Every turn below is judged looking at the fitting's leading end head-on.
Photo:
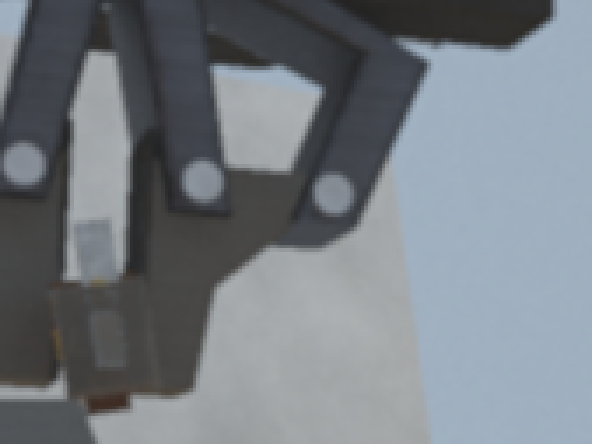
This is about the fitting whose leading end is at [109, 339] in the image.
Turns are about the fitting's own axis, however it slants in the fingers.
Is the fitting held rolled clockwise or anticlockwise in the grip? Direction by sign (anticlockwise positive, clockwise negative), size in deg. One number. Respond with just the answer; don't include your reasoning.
13
